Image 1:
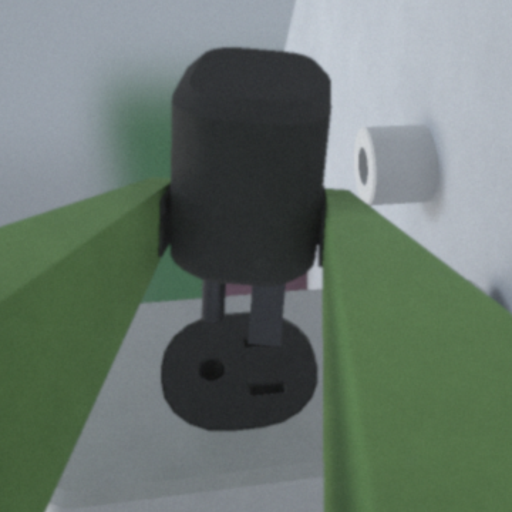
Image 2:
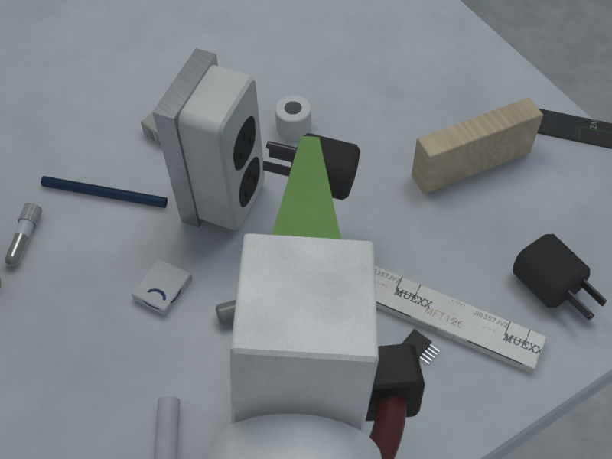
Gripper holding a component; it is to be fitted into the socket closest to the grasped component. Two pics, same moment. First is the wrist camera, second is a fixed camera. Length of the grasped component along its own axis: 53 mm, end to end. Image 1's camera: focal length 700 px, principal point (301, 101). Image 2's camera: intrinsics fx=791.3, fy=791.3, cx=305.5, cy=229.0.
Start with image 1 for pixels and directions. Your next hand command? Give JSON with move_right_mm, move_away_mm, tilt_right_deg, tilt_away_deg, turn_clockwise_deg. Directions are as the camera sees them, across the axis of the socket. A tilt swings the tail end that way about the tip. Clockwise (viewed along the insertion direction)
{"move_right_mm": -0.3, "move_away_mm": 1.0, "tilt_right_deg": -2, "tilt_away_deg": -7, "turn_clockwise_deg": -12}
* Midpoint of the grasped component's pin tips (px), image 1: (241, 320)
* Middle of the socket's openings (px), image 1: (239, 366)
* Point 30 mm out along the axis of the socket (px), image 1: (240, 257)
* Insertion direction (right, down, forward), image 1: [-0.05, 0.88, 0.48]
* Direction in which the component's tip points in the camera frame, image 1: [-0.08, 0.93, 0.37]
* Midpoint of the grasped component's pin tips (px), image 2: (266, 152)
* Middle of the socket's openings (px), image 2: (244, 143)
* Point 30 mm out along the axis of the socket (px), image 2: (291, 158)
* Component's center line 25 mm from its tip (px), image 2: (307, 162)
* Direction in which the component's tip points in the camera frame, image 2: [-0.96, -0.25, 0.12]
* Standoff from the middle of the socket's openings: 15 mm
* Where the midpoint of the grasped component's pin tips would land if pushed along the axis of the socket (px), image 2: (244, 145)
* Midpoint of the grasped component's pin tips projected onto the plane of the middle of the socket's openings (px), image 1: (241, 369)
